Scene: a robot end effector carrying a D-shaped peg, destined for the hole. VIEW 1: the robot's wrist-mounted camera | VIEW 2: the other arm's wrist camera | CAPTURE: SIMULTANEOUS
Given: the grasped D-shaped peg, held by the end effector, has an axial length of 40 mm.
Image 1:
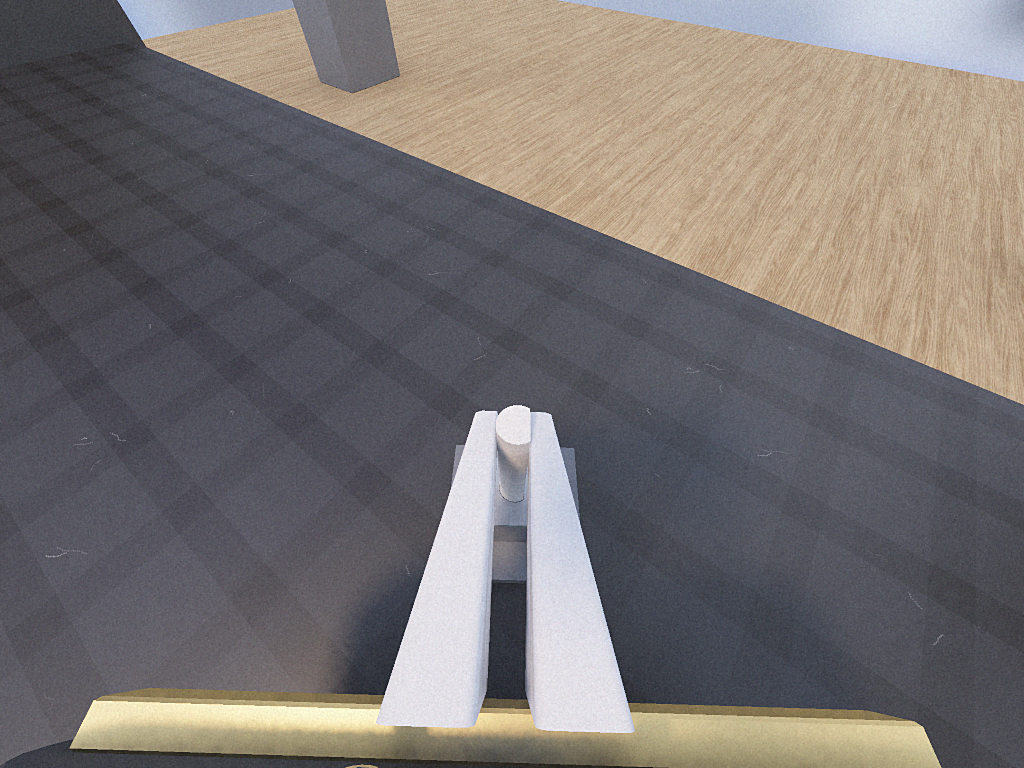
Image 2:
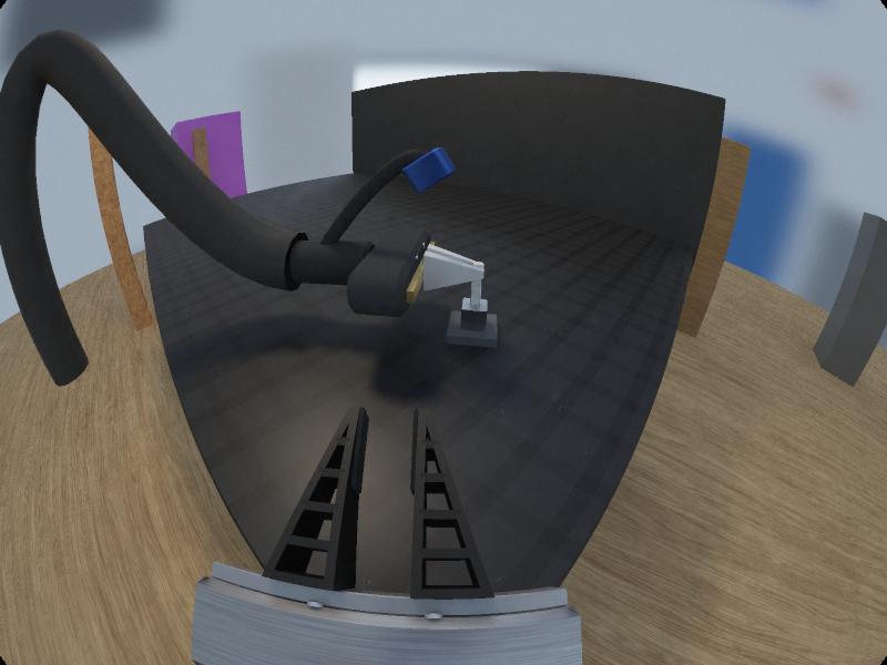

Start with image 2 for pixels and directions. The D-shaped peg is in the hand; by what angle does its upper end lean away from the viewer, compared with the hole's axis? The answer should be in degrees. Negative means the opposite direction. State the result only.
0.0
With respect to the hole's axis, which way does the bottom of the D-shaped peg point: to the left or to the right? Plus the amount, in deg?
Left, 0.2°
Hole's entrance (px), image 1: (514, 486)
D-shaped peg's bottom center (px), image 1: (514, 486)
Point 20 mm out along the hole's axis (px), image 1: (516, 461)
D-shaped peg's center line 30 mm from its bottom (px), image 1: (516, 444)
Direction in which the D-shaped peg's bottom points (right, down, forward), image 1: [-0.01, 0.56, 0.83]
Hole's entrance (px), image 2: (474, 304)
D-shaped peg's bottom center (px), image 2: (474, 303)
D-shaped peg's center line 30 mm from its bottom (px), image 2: (477, 274)
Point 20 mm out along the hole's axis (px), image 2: (476, 284)
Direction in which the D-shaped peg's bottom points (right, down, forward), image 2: [-0.04, 0.84, 0.54]
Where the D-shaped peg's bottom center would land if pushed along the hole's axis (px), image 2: (474, 304)
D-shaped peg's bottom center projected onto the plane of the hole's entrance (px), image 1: (514, 486)
